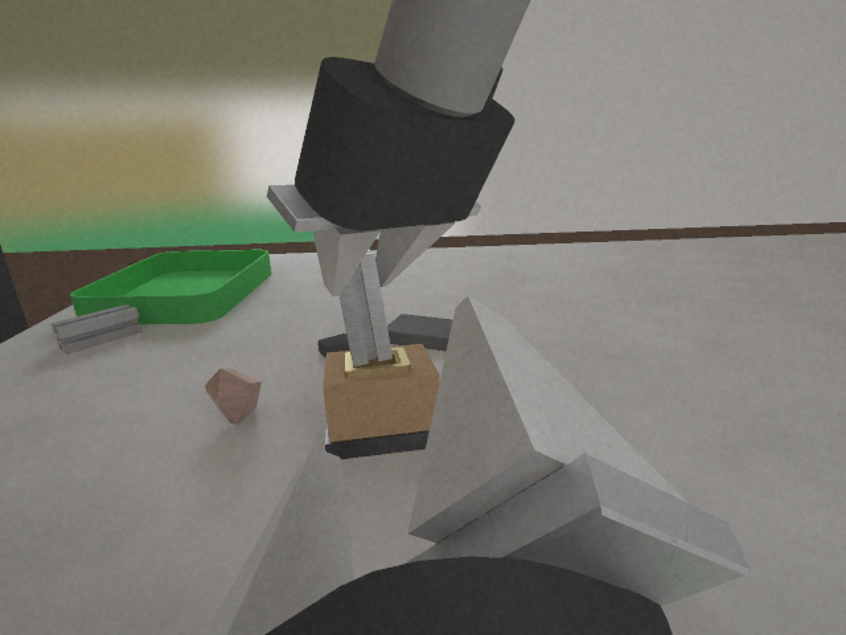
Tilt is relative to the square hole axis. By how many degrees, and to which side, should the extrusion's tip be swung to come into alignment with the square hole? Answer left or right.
5.7 degrees, left
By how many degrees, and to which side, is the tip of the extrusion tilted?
5.7° to the right
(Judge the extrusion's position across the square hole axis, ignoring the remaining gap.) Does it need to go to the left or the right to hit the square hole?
right
